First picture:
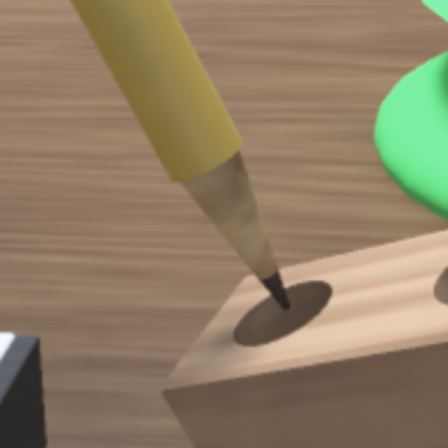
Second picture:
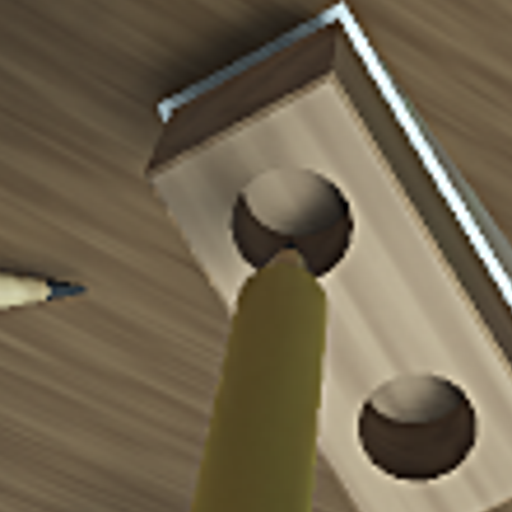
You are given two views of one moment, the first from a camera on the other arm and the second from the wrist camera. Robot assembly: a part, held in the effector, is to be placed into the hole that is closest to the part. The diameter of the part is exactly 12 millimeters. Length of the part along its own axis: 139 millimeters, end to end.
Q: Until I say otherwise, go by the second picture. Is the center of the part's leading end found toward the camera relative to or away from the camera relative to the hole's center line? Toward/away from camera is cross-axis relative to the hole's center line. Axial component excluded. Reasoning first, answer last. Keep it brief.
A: The second picture: leading end at (291, 246), hole at (292, 225)
The first picture: leading end at (287, 308), hole at (282, 312)
Let g be the gap along the axis, d the offset away from the second picture's camera, and s the offset to the right in the second picture
s ≈ 0.4 mm
In the second picture it looks 2.9 mm out along the axis: 0.3 g + 0.96 d = 2.9
In the first picture it looks 0.2 mm out along the axis: 0.92 g - 0.38 d + 0.09 s = 0.2
Solving: g = 1.3 mm, d = 2.6 mm
So: away
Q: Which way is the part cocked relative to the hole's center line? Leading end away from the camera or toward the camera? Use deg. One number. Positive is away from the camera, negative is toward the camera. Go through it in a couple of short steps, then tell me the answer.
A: If it were straight, the part would be seen about 18° from end-on
It's seen about 18° from end-on
Its rear end leans 18 - 18 = 0°
So: 0
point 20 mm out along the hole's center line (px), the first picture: (223, 205)
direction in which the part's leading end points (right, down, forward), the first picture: [0.44, 0.85, 0.31]
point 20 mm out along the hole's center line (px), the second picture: (285, 268)
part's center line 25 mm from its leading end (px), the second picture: (282, 303)
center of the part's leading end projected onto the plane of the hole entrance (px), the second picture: (291, 243)
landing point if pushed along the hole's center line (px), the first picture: (290, 315)
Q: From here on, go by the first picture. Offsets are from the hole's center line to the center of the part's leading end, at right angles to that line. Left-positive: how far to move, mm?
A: 0.9 mm
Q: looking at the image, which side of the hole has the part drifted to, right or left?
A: right
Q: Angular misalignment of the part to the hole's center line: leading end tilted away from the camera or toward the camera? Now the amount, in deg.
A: 0°
